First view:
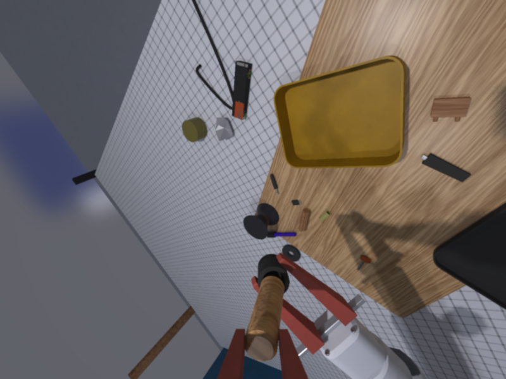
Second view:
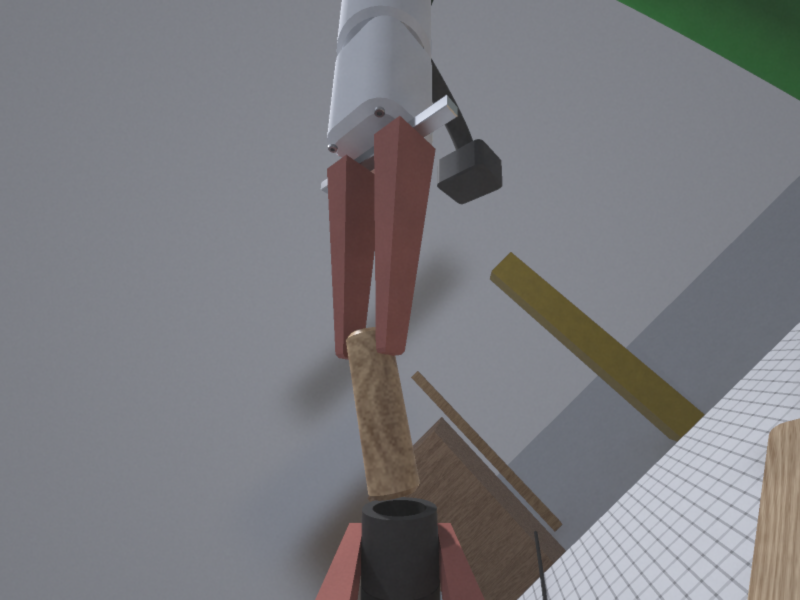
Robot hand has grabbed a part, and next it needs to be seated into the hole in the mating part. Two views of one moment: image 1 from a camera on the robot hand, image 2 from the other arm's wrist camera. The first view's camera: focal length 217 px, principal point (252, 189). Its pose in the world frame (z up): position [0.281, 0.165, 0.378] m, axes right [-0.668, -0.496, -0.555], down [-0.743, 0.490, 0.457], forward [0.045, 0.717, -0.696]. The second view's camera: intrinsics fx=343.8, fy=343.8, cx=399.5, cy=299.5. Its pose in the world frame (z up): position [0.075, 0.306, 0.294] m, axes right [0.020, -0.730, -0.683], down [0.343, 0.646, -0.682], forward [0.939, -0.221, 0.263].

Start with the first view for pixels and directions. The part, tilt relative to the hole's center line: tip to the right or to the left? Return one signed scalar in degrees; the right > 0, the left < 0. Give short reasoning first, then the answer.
Tip at (272, 285)
50 mm back along its center line: (263, 331)
If it were straight, that would be at (277, 327)
The difference has a component of 15.2 px to the left
At about 1.65 px/mm, that's 15.2 / 1.65 = 9.2 mm
Its rear end leans asin(9.2 / 50) = 11° that way, so its tip points to the right
So: 11
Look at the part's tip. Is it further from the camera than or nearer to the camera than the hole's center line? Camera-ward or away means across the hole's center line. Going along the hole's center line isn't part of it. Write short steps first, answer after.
The first view: tip at (272, 285), hole at (273, 281)
The second view: tip at (395, 494), hole at (399, 507)
Let g be the gap along the axis, d the offset away from the first view's camera, and s the offset to the right in the first view
s ≈ -1.2 mm
In the first view it looks 2.7 mm out along the axis: 0.45 g + 0.89 d + 0.01 s = 2.7
In the second view it looks 4.1 mm out along the axis: 0.96 g - 0.21 d - 0.15 s = 4.1
Solving: g = 4.3 mm, d = 0.9 mm
So: Further
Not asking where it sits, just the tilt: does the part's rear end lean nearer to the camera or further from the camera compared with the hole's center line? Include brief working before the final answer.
If it were straight, the part would be seen about 28° from end-on
It's seen about 32° from end-on
Its rear end leans 32 - 28 = 4° further from the camera, so its tip points nearer to the camera
So: Further
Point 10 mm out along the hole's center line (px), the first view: (274, 288)
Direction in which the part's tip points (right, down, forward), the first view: [0.20, -0.13, 0.97]
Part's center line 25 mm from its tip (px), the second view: (383, 423)
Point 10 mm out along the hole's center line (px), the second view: (399, 477)
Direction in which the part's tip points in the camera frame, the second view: [0.19, 0.92, -0.33]
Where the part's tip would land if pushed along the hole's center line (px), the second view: (395, 507)
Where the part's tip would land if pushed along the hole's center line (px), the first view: (272, 283)
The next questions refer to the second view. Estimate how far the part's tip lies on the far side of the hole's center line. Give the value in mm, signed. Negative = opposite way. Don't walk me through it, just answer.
0.0
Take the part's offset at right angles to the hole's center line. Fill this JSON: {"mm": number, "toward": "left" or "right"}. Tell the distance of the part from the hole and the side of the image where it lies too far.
{"mm": 1.5, "toward": "left"}
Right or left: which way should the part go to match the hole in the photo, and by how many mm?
Right, 1.5 mm
